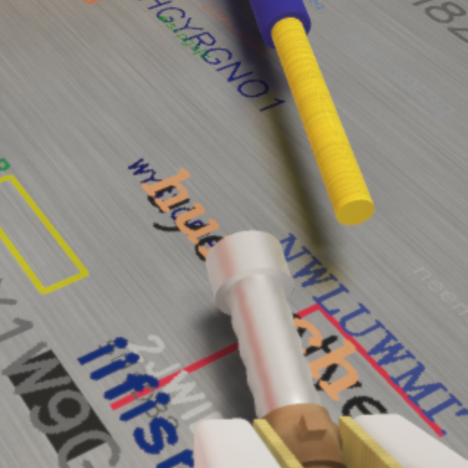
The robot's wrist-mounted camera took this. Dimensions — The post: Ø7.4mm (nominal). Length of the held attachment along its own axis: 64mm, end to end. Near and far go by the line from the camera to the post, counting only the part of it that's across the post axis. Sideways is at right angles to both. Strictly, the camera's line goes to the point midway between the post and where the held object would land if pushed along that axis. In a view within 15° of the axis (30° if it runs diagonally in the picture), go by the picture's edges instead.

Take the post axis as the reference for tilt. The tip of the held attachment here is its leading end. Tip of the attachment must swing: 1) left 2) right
2
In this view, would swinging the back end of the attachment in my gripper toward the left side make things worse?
No
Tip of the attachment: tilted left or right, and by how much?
Left by 2°
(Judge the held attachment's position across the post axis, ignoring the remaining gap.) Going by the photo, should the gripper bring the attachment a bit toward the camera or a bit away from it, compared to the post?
A bit away from the camera, 10.8 mm.
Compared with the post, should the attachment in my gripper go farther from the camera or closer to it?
It should go farther from the camera.
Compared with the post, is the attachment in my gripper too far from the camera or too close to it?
It's too close to the camera.
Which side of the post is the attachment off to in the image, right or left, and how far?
Left, 22.3 mm
